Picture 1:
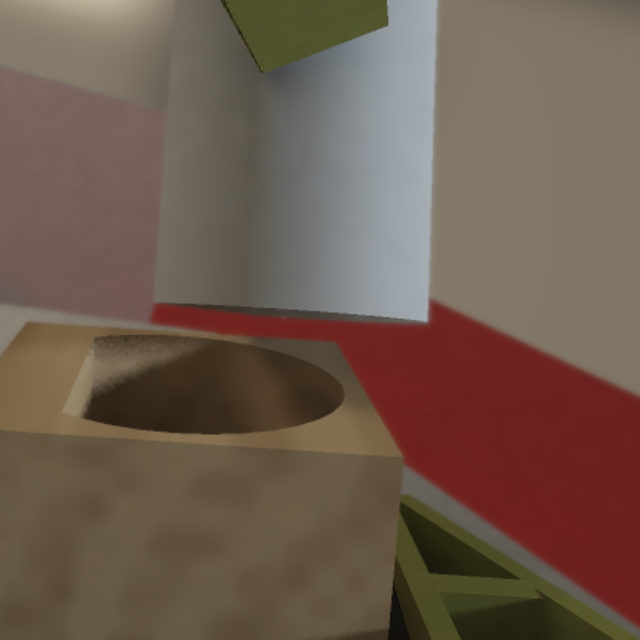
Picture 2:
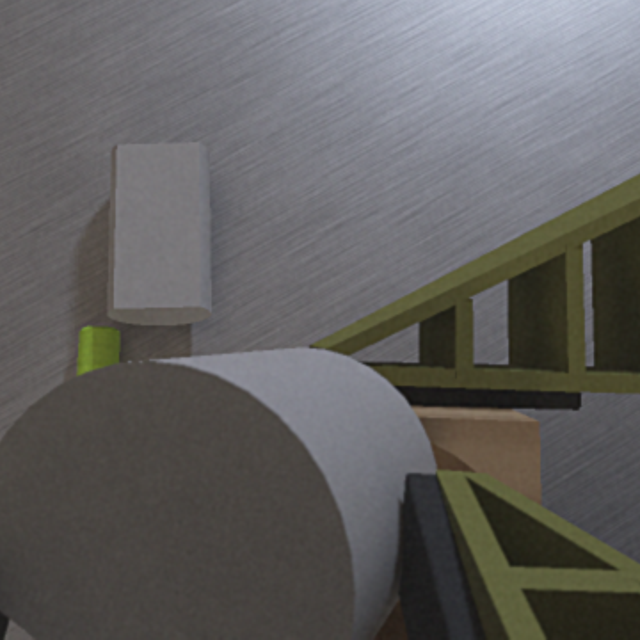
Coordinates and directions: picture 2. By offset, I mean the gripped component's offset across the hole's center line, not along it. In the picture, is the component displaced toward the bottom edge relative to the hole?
No
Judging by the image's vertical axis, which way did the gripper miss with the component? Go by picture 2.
Up
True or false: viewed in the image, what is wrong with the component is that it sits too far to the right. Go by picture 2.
False
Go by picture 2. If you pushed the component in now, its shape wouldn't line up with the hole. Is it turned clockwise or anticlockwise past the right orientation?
It's turned clockwise past it.
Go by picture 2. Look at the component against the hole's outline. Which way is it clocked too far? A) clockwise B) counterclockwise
A
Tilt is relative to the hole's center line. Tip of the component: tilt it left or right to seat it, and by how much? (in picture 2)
Left by 14°
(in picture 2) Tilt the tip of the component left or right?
Left
